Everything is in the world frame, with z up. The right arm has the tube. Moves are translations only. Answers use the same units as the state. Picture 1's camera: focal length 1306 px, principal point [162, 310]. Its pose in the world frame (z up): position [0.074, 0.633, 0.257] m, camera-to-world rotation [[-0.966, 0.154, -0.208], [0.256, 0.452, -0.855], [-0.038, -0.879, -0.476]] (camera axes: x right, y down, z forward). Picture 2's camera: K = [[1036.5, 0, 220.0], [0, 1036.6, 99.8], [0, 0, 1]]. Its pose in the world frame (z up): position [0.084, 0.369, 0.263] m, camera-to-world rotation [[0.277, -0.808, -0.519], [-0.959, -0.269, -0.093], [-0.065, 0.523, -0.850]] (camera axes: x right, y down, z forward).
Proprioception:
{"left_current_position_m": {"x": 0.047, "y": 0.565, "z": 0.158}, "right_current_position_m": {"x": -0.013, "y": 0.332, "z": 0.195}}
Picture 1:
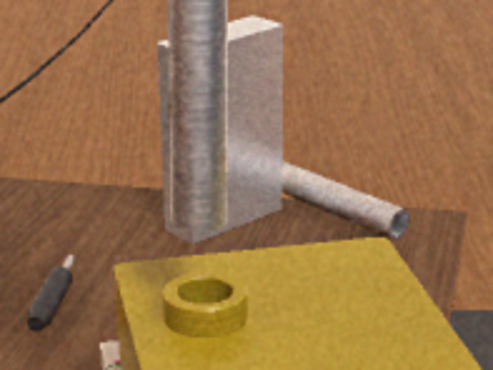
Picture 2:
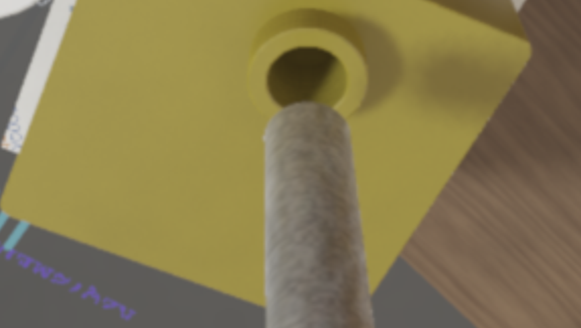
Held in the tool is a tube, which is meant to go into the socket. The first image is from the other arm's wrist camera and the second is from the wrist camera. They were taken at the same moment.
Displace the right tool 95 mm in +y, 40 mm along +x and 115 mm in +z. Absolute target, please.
{"x": 0.027, "y": 0.427, "z": 0.310}
